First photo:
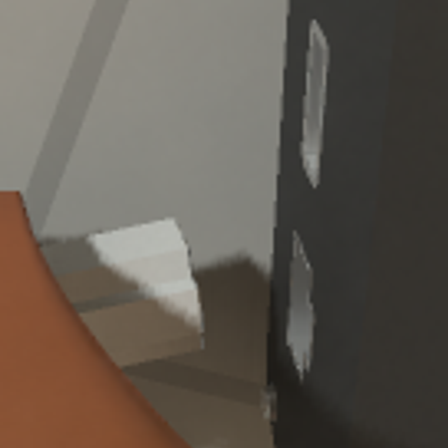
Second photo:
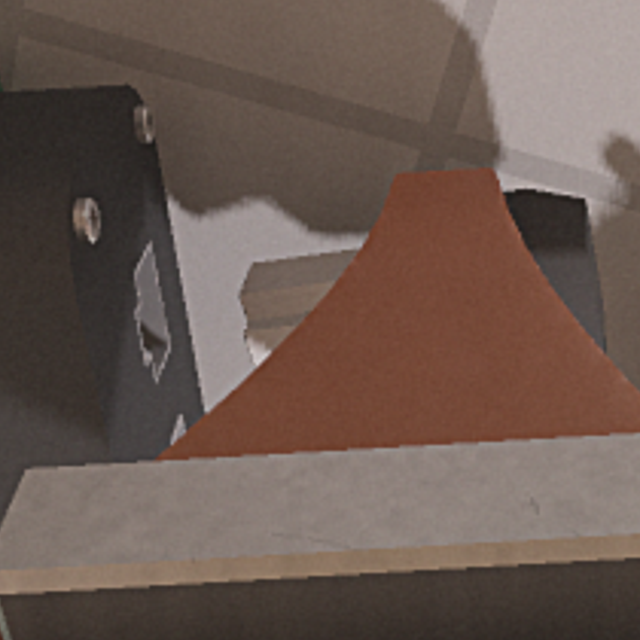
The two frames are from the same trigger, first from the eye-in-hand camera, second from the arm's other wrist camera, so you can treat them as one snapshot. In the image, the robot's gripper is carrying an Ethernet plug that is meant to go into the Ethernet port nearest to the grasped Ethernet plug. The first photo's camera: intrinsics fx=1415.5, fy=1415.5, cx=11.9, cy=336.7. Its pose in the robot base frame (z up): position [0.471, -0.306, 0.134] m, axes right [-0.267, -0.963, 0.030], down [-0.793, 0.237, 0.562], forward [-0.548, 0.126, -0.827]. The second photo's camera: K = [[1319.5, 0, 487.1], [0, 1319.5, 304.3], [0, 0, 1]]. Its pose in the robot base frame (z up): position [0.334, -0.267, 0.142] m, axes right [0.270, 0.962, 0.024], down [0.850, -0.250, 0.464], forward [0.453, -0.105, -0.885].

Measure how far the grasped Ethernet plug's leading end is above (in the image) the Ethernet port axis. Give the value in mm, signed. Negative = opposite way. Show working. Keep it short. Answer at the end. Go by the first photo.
Tip at (189, 283), Ethernet port at (299, 307)
Gap along the axis ≈ 10.8 mm
Pushed straight in, it lands at (298, 276)
Its miss has a component of 30.2 px up in the image
Scale that way ≈ 10.06 px/mm
Offset = 30.2 / 10.06 = 3.0 mm
Final answer: +3.0
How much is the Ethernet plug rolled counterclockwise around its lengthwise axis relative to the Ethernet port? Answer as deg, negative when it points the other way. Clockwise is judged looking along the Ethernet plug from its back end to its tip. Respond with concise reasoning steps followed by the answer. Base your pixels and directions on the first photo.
Across its tip, its midline runs from (182, 232) to (196, 332)
Matched to the Ethernet port, that would run from (183, 233) to (195, 330)
So it's rolled about 3° counterclockwise
Final answer: +3
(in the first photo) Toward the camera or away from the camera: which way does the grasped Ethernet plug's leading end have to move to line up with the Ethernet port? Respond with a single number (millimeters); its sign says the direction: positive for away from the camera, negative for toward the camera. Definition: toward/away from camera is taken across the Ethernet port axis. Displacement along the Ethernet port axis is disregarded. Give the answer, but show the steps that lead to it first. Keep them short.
The first photo: tip at (189, 283), Ethernet port at (299, 307)
The second photo: tip at (258, 324), Ethernet port at (152, 311)
Let g be the gap along the axis, d the offset away from the first photo's camera, and s the offset downward in the first photo
s ≈ -3.0 mm
In the first photo it looks 10.5 mm out along the axis: 0.98 g + 0.2 d = 10.5
In the second photo it looks 2.0 mm across the axis (down is positive): -0.87 d - 0.5 s = 2.0
Solving: g = 10.8 mm, d = -0.6 mm
Final answer: +0.6
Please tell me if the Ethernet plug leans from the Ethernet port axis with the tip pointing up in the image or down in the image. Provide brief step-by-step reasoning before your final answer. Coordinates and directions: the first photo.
Tip at (189, 283)
10 mm back along its center line: (91, 304)
If it were straight, that would be at (89, 289)
The difference has a component of 15.5 px down in the image
At about 10.08 px/mm, that's 15.5 / 10.08 = 1.5 mm
Its back end leans asin(1.5 / 10) = 9° that way, so its tip points up in the image
Final answer: up
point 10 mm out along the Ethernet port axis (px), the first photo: (198, 312)
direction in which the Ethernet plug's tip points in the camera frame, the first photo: [0.98, -0.21, 0.00]
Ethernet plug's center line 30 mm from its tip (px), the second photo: (530, 288)
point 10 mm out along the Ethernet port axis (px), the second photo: (245, 306)
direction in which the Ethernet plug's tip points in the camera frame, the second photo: [-0.98, 0.13, 0.14]
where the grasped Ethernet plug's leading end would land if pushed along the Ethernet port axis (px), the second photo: (159, 329)
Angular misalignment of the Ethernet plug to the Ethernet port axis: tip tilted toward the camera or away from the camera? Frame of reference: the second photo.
away
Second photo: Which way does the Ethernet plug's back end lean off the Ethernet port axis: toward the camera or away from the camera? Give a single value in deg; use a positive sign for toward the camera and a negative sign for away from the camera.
+8
